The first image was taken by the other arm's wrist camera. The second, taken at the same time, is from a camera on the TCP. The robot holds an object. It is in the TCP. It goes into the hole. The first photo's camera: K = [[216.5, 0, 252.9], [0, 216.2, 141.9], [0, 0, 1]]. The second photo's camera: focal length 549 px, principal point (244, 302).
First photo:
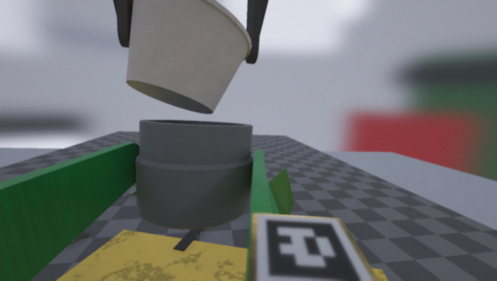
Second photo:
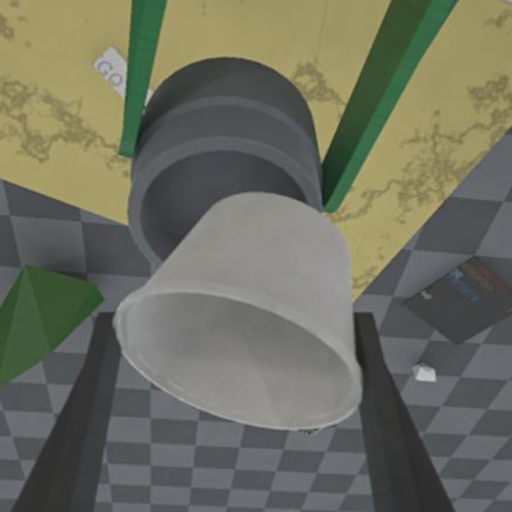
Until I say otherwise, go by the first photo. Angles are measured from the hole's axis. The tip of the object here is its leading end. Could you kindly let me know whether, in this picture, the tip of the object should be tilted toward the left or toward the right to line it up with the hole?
The tip should be tilted toward the right.
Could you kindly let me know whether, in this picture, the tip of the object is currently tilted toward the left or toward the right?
The tip is tilted toward the left.
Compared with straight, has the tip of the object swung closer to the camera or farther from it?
closer
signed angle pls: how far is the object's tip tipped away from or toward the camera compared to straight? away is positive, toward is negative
-7°
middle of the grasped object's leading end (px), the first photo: (172, 99)
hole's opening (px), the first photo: (199, 122)
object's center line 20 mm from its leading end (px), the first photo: (185, 61)
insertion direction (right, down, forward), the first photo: [-0.05, 0.99, 0.12]
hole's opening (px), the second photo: (225, 224)
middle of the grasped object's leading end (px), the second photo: (273, 250)
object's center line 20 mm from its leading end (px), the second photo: (253, 310)
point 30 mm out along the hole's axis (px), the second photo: (222, 304)
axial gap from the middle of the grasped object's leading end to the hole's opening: 10.5 mm
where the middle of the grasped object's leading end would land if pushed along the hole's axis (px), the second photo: (272, 225)
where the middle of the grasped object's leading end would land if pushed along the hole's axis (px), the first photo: (172, 121)
